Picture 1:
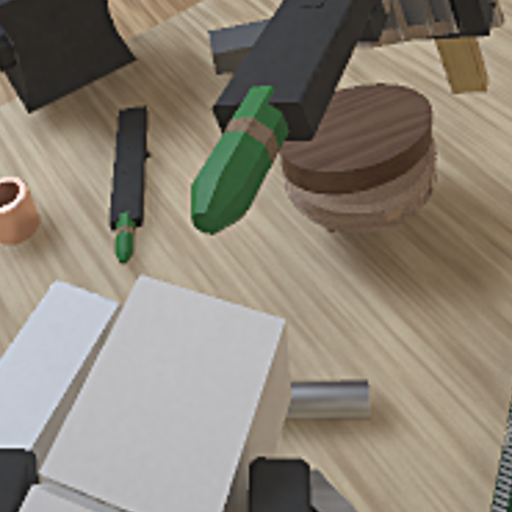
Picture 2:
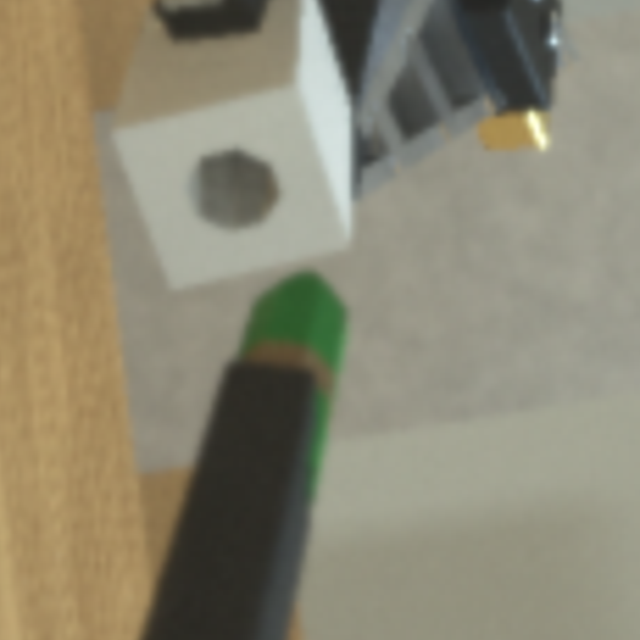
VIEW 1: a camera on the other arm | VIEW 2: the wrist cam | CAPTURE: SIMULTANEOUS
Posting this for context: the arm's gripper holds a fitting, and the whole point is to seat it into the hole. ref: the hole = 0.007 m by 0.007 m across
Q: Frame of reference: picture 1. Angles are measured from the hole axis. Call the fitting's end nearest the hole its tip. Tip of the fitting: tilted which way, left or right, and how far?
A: 3.5° to the left

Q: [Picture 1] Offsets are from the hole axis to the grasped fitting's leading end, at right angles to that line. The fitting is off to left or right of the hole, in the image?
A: Left

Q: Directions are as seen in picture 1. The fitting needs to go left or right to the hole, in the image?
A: Right

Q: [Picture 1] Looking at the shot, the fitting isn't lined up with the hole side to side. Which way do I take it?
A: Right

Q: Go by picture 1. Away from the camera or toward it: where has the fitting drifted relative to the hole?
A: Toward it

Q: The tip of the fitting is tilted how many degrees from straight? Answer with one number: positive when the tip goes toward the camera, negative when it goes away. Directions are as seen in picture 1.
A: +6.5°

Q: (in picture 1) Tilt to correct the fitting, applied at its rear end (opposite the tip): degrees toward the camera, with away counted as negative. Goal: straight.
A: 6.5°
